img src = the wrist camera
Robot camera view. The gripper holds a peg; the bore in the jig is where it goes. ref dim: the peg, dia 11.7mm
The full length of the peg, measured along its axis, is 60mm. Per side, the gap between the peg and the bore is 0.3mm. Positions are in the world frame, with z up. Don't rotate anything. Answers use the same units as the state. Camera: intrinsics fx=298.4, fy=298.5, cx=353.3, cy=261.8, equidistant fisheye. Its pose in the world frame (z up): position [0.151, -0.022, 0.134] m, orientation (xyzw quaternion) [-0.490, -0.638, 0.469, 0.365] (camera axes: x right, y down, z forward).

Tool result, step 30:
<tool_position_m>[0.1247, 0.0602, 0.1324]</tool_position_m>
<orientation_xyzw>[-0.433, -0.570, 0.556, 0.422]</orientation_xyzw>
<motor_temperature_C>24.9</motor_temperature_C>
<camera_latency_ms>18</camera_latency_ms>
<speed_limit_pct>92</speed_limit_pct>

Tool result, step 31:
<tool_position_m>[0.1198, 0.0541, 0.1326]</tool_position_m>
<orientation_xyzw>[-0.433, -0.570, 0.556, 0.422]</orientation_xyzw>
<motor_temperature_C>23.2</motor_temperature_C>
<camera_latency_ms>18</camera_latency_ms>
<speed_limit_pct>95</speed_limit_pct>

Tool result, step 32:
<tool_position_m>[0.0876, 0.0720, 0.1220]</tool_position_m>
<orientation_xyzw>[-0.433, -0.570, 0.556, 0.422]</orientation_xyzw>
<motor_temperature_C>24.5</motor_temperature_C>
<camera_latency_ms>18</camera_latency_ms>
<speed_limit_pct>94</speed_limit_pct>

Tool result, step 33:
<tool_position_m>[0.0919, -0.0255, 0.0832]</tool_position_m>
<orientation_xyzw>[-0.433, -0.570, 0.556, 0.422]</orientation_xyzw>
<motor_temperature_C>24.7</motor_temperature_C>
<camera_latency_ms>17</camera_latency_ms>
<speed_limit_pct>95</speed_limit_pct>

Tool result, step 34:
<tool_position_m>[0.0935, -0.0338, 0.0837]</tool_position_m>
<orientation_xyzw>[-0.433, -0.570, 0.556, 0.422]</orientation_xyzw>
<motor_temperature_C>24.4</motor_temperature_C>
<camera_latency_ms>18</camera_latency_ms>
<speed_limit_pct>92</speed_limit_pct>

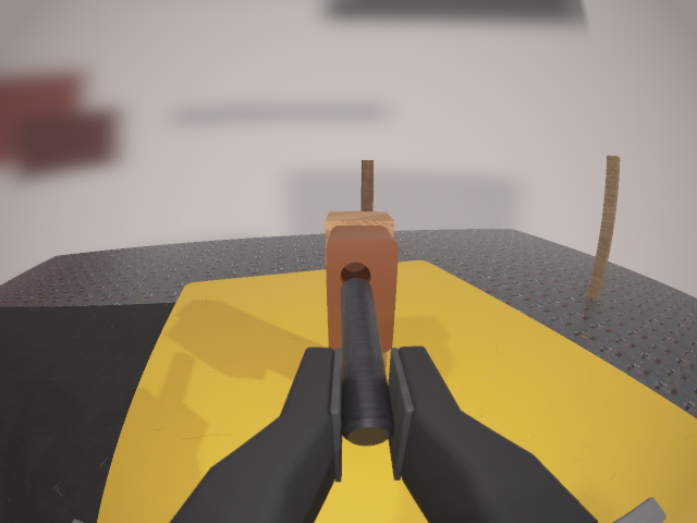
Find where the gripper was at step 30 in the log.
[0.1247, 0.0602, 0.1324]

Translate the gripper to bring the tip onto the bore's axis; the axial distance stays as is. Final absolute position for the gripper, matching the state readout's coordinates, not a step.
[0.0935, -0.0338, 0.0847]

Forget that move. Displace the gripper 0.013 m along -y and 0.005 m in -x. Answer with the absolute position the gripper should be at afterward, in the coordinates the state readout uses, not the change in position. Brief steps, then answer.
Now at [0.0935, -0.0338, 0.0837]
Move by [-0.0050, -0.0130, 0.0000]
x: 0.0935 - 0.0050 = 0.0885
y: -0.0338 - 0.0130 = -0.0468
z: 0.0837 + 0.0000 = 0.0837
Final answer: [0.0885, -0.0468, 0.0837]
